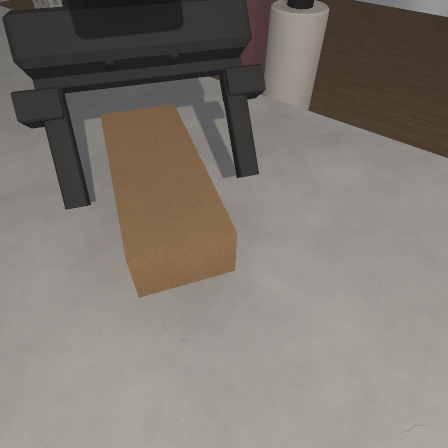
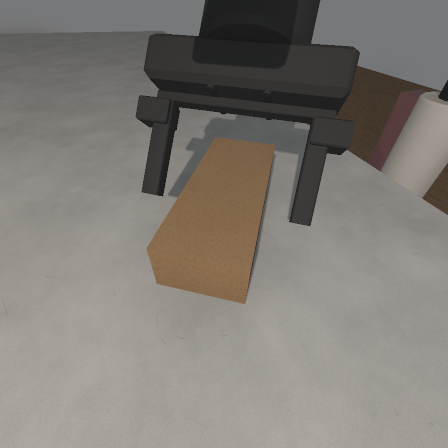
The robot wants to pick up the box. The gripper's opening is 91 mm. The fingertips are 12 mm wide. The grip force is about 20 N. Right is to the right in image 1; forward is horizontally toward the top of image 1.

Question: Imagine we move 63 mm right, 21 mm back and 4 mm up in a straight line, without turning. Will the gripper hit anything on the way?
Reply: Yes.
